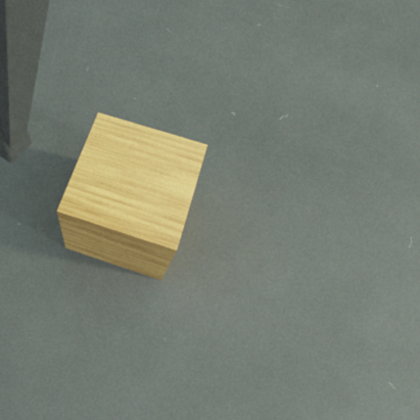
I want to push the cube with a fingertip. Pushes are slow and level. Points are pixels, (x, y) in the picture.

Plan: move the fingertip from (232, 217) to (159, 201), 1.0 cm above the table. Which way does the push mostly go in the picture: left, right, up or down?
left

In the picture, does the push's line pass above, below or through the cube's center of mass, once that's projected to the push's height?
Above it

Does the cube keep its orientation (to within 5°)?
No.
